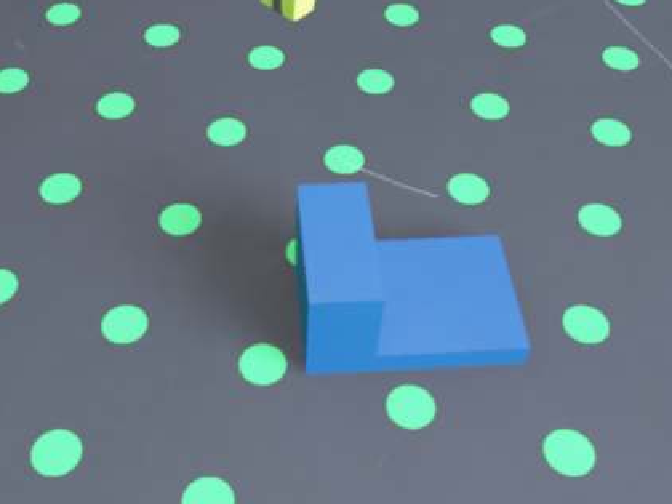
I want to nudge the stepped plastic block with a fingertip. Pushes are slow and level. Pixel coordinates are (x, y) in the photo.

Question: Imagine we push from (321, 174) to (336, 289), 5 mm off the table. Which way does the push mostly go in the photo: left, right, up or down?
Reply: down

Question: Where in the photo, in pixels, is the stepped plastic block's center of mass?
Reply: (371, 285)

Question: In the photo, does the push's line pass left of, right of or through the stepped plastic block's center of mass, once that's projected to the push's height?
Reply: Left of it

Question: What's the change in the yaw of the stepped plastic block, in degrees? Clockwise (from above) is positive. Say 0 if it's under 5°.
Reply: -21
